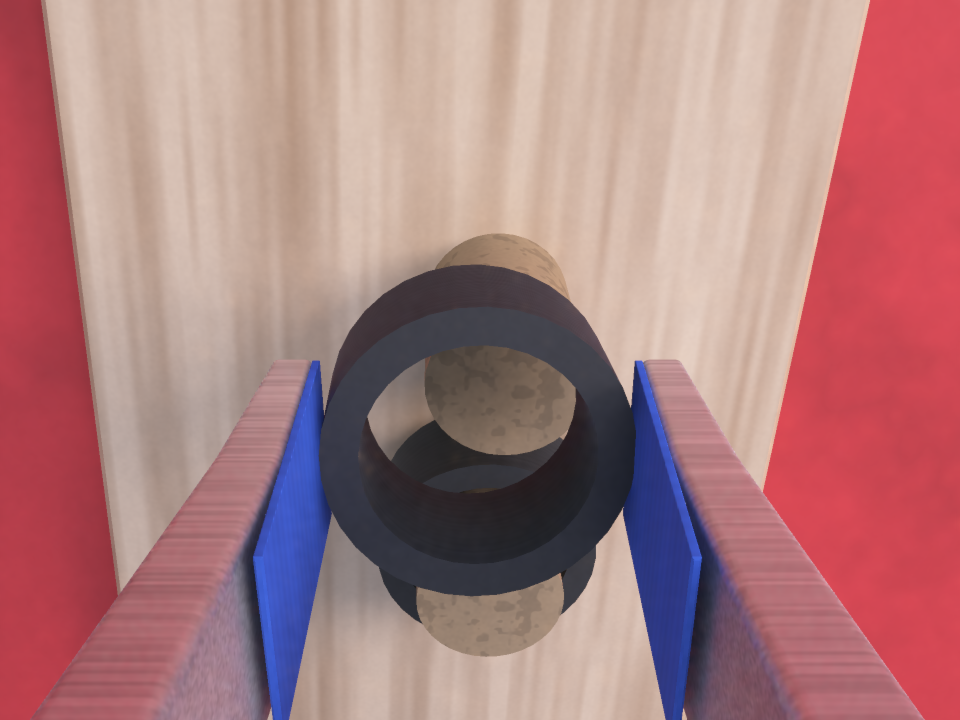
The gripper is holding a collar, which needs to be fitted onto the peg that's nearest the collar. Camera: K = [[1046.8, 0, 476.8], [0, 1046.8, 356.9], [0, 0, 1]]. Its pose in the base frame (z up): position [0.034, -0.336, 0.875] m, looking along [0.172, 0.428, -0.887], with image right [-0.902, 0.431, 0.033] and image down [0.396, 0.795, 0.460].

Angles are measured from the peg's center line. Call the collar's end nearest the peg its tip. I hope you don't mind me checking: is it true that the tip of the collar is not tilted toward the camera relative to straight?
Yes
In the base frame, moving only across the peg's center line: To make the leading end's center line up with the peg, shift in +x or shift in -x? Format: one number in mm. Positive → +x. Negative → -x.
-3.0
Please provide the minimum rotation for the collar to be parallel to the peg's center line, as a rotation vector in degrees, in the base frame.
[-6, 4, 0]
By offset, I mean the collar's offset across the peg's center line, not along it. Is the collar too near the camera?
Yes
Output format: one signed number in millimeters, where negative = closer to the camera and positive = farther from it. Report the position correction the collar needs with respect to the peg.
3.4
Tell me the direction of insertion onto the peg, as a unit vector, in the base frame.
[0.00, 0.00, -1.00]
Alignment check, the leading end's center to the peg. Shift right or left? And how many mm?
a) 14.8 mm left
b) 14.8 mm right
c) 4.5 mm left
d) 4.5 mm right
d
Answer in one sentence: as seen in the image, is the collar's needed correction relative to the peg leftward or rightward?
Its needed correction is rightward.
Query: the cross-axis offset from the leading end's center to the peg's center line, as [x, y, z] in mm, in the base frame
[-3.0, 4.8, 0.0]
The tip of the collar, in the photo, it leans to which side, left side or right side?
left
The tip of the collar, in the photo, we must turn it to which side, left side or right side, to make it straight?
right
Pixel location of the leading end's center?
[471, 399]
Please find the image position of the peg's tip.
[507, 385]
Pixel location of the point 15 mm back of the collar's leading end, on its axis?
[478, 454]
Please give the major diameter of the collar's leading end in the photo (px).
278 px
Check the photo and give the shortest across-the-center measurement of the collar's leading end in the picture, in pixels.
256 px
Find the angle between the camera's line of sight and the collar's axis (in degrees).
23°
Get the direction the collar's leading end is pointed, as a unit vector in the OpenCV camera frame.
[-0.06, -0.34, 0.94]
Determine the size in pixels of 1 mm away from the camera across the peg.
7.0
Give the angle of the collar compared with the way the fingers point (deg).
8°
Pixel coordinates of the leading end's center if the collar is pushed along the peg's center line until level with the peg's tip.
[469, 364]
